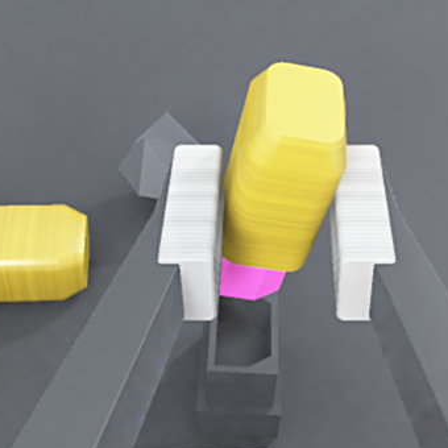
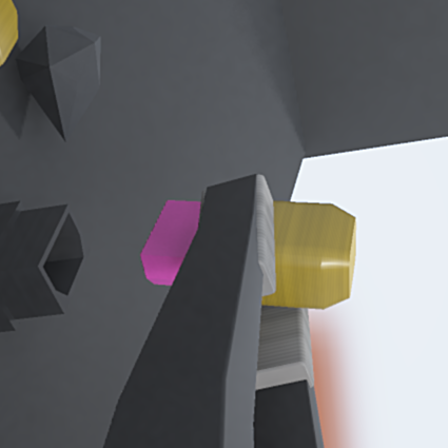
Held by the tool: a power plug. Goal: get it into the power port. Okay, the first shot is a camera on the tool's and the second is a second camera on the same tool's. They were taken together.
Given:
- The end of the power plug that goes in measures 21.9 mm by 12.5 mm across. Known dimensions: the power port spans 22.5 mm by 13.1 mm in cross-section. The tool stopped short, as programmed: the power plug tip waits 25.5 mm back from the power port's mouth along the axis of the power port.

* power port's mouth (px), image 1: (244, 327)
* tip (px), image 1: (250, 257)
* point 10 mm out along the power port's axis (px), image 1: (246, 301)
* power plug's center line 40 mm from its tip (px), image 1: (293, 136)
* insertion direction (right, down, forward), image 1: [-0.09, 0.73, 0.68]
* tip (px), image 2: (158, 245)
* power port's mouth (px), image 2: (66, 257)
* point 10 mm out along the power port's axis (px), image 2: (101, 252)
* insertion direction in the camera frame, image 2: [-0.97, 0.12, 0.20]
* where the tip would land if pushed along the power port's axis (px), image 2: (66, 257)
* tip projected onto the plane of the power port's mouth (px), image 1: (243, 328)
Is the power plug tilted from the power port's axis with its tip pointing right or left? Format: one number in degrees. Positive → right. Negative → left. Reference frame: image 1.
-8
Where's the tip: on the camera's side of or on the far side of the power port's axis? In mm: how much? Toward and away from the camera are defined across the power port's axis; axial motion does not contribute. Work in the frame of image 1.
camera's side, 0.2 mm
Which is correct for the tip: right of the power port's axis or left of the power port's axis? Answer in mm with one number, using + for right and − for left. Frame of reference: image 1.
-0.1
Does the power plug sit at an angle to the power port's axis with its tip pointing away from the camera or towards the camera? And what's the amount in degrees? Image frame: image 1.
away, 7°
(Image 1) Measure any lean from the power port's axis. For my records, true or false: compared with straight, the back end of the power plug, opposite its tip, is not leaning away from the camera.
True
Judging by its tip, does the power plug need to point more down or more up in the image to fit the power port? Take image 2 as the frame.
down
